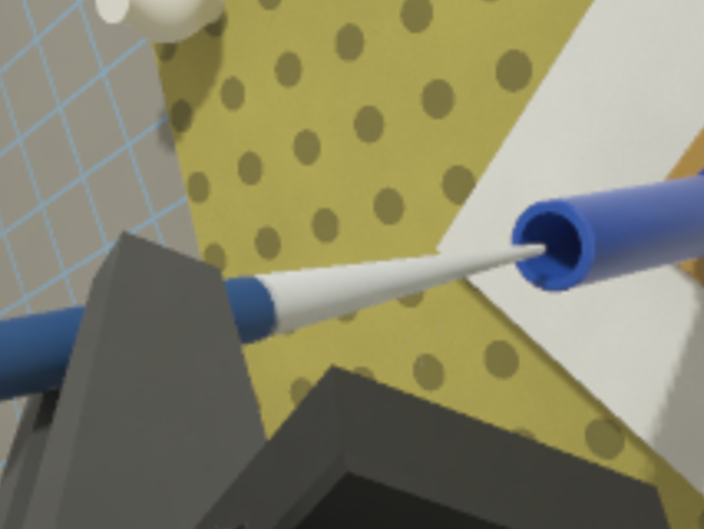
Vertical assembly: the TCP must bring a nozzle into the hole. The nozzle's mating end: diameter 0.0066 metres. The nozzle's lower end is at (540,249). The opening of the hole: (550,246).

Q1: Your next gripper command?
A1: It's lined up and straight, so guide it straight in.
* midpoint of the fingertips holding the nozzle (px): (125,315)
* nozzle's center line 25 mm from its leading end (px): (426,272)
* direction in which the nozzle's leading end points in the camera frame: [0.74, -0.13, 0.66]
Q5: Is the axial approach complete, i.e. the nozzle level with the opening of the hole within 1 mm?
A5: no
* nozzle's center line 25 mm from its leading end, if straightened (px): (426,272)
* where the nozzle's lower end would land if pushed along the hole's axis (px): (551,246)
